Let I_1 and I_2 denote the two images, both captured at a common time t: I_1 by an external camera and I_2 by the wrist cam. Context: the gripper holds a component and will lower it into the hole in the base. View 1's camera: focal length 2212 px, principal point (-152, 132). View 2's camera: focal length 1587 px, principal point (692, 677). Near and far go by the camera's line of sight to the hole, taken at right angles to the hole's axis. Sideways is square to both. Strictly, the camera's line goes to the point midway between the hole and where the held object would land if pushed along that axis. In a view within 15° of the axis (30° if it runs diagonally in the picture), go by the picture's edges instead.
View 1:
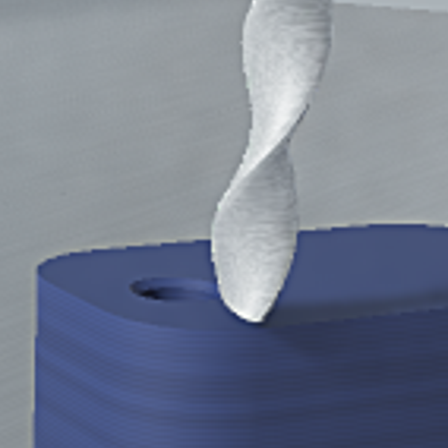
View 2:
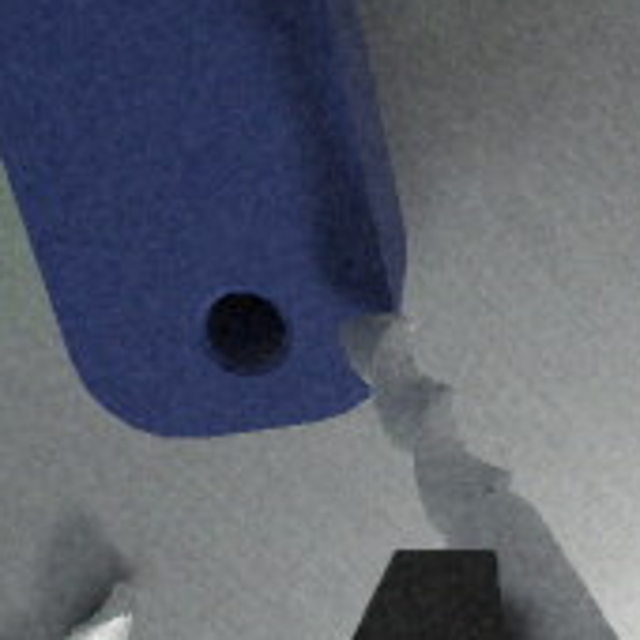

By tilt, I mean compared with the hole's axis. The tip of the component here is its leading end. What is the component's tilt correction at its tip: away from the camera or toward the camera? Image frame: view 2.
The tip needs 5° toward the camera.
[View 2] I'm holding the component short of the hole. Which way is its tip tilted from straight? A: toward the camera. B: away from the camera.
B
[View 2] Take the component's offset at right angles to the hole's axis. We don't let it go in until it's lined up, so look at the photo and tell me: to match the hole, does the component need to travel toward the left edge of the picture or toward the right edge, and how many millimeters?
Toward the left edge, 13 mm
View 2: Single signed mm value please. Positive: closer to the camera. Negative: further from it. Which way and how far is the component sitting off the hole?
6
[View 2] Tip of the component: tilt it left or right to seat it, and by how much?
Right by 13°
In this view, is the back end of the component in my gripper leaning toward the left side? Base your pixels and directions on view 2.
No
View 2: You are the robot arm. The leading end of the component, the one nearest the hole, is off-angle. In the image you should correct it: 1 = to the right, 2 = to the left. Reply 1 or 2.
1
